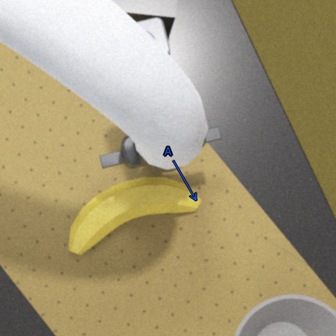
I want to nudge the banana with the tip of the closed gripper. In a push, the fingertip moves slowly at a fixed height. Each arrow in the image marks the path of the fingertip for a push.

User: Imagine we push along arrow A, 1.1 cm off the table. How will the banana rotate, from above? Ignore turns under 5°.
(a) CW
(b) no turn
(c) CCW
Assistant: a
